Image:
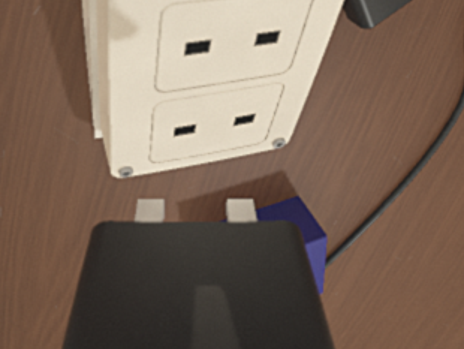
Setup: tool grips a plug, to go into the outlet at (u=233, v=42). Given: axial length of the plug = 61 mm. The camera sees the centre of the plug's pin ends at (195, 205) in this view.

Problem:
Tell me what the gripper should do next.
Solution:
Tilt the plug's back end 6.3° right and 33.1° away from the camera, pivoting on its tip. Move the plug 2.53 cm right and 0.07 cm towards the camera. Then push it straight in.
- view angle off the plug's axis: 33.6°
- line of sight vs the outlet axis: 50.5°
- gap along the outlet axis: 4.42 cm
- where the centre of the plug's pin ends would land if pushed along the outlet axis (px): (153, 74)
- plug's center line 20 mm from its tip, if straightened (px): (219, 277)
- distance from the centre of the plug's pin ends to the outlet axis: 2.53 cm
